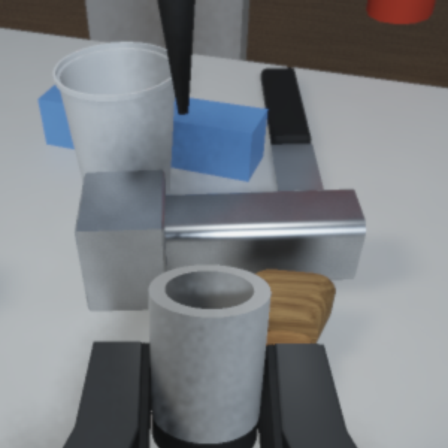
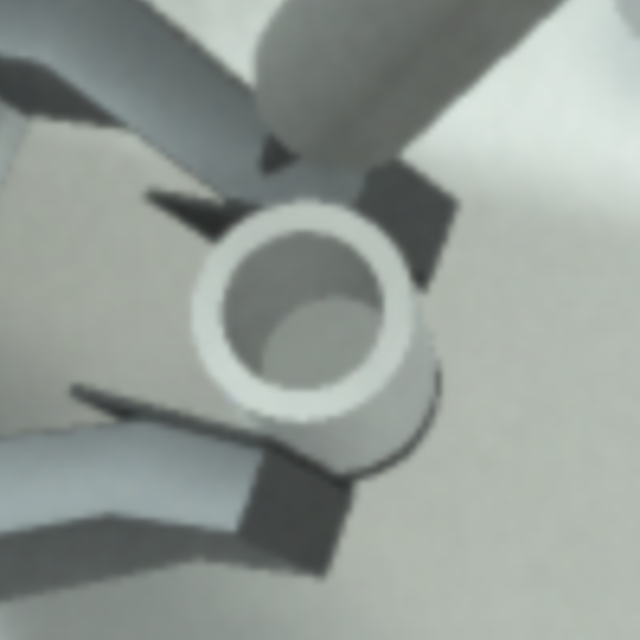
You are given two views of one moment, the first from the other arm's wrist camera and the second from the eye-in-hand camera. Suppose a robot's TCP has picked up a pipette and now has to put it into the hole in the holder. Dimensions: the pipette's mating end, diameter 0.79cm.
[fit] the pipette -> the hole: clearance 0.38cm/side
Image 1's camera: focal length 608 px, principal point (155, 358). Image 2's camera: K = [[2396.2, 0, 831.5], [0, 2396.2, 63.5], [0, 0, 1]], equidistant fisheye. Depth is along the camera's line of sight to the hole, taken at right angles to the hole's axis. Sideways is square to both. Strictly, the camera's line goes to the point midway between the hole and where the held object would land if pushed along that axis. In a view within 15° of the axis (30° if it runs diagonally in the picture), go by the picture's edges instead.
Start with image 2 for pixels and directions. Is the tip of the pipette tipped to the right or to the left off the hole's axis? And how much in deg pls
17° left

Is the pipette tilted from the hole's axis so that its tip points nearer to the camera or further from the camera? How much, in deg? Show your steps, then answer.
Tip at (266, 165)
30 mm back along its center line: (357, 63)
If it were straight, that would be at (206, 35)
The difference has a component of 80.8 px nearer to the camera
At about 12.99 px/mm, that's 80.8 / 12.99 = 6.2 mm
Its tail end leans asin(6.2 / 30) = 12° that way, so its tip points further from the camera
Answer: 12° further

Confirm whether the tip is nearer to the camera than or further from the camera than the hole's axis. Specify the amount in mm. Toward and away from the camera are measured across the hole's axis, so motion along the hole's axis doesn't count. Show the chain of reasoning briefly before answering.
Image 2: tip at (266, 165), hole at (302, 310)
Image 1: tip at (183, 113), hole at (209, 288)
Let g be the gap along the axis, d the offset away from image 2's camera, and s the offset to the right in image 2
s ≈ 2.8 mm
In image 2 it looks 12.0 mm out along the axis: 0.28 g + 0.96 d - 0.02 s = 12.0
In image 1 it looks 25.7 mm out along the axis: 0.9 g - 0.33 d + 0.27 s = 25.7
Solving: g = 29.2 mm, d = 4.0 mm
Answer: 4.0 mm further

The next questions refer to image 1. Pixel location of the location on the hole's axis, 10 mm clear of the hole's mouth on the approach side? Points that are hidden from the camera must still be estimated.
(211, 233)

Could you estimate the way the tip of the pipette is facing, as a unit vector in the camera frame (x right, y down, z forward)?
[0.07, 0.98, 0.19]

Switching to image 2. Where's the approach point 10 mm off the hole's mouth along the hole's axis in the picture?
(287, 282)

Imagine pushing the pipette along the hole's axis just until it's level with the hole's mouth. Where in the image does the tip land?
(311, 260)

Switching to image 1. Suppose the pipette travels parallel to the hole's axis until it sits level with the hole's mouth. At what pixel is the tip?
(181, 291)

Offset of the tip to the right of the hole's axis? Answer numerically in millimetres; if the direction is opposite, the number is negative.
-4.8
